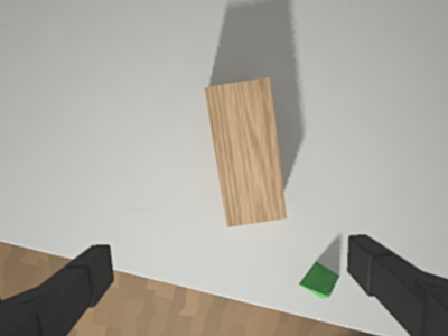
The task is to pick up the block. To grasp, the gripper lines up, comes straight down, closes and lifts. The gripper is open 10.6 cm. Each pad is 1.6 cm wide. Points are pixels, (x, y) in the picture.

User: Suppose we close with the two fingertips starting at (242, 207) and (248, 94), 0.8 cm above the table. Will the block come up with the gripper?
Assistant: No.
